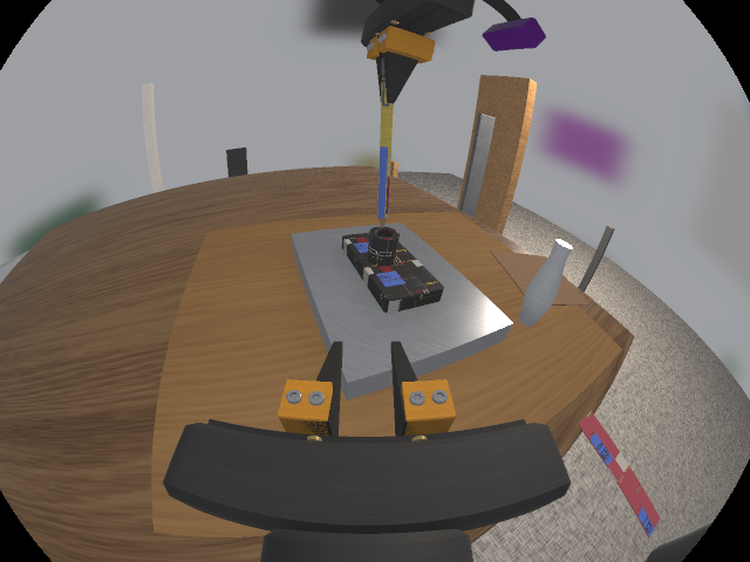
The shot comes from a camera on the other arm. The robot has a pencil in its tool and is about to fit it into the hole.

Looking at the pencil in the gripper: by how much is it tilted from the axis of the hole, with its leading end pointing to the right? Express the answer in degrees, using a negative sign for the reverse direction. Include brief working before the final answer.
Leading end at (381, 230)
50 mm back along its center line: (384, 176)
If it were straight, that would be at (388, 175)
The difference has a component of 3.6 px to the left
At about 1.25 px/mm, that's 3.6 / 1.25 = 2.9 mm
Its tail end leans asin(2.9 / 50) = 3° that way, so its leading end points to the right
=> 3
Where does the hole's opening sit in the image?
(384, 232)
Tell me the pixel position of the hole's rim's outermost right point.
(392, 233)
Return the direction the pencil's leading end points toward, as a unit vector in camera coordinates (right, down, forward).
[-0.02, 0.78, 0.62]
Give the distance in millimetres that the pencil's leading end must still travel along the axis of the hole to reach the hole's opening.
1.2 mm
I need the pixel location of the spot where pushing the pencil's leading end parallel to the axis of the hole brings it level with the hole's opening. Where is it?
(381, 232)
